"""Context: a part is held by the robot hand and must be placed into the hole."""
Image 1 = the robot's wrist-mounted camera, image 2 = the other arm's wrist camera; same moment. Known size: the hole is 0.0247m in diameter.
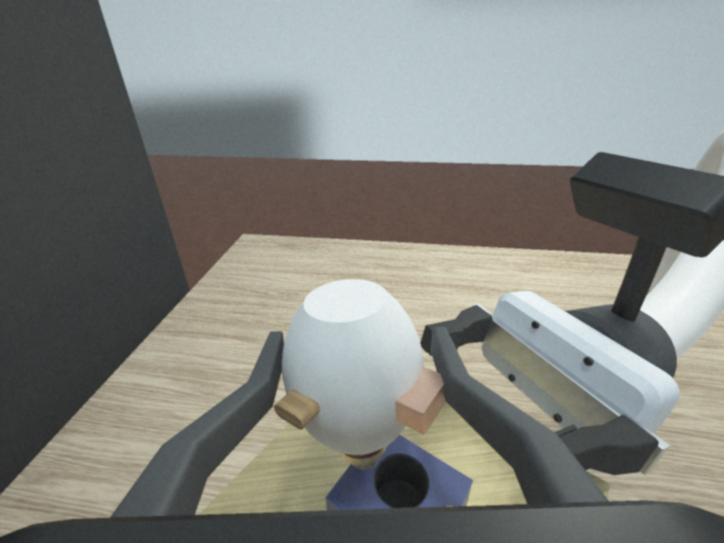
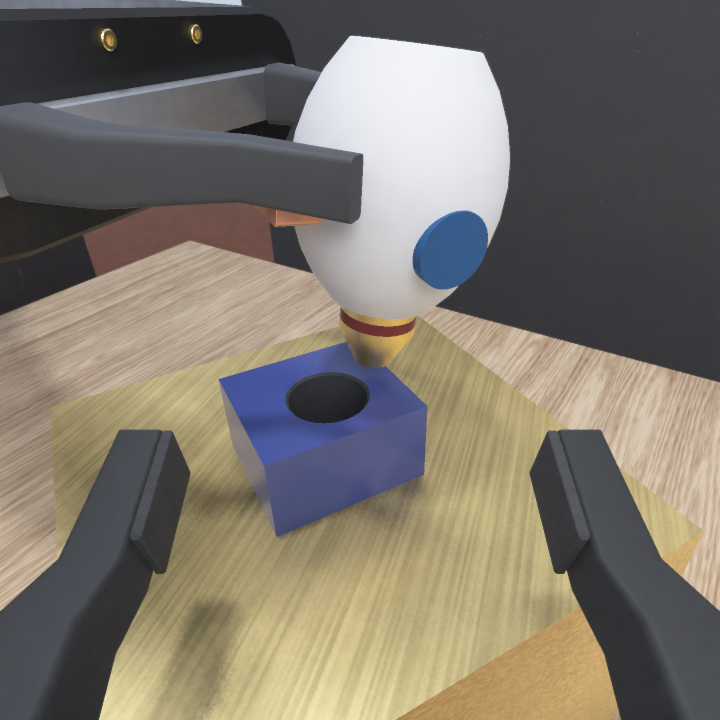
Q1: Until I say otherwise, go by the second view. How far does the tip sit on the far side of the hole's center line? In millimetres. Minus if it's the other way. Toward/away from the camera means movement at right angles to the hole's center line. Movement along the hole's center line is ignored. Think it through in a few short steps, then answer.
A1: The second view: tip at x=372, y=358, hole at x=327, y=396
The first view: tip at x=364, y=458, hole at x=401, y=480
Let g be the gap along the axis, d the offset away from the second view's camera, and s the offset to the right in the second view
s ≈ 14.7 mm
In the second view it looks 11.0 mm out along the axis: 0.8 g + 0.6 d - 0.03 s = 11.0
In the first view it looks 6.4 mm out along the axis: 0.47 g - 0.56 d + 0.68 s = 6.4
Solving: g = 5.8 mm, d = 11.3 mm
=> 11.3
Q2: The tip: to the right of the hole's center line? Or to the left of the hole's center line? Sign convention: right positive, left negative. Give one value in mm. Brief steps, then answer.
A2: Tip at x=372, y=358, hole at x=327, y=396
Gap along the axis ≈ 5.8 mm
Pushed straight in, it lands at x=372, y=372
Its miss has a component of 45.7 px right
Scale that way ≈ 3.12 px/mm
Offset = 45.7 / 3.12 = 14.6 mm
=> 14.6
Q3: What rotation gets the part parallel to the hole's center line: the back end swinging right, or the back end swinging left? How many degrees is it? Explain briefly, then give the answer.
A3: Tip at x=372, y=358
50 mm back along its center line: x=393, y=204
If it were straight, that would be at x=368, y=204
The difference has a component of 25.2 px right
At about 3.65 px/mm, that's 25.2 / 3.65 = 6.9 mm
Its back end leans asin(6.9 / 50) = 8° that way, so its tip points left
=> left, 8°
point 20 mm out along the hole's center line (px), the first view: x=403, y=455
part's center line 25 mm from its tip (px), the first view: x=359, y=420
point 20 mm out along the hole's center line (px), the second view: x=323, y=341
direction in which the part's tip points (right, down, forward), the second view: [-0.11, 0.84, 0.53]
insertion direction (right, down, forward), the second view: [0.03, 0.84, 0.55]
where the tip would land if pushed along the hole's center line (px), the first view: x=364, y=465
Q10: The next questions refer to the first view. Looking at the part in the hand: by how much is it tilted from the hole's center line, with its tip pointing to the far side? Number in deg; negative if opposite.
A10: -6
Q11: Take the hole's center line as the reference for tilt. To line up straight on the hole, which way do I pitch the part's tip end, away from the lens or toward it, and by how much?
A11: Away from the lens, 6°
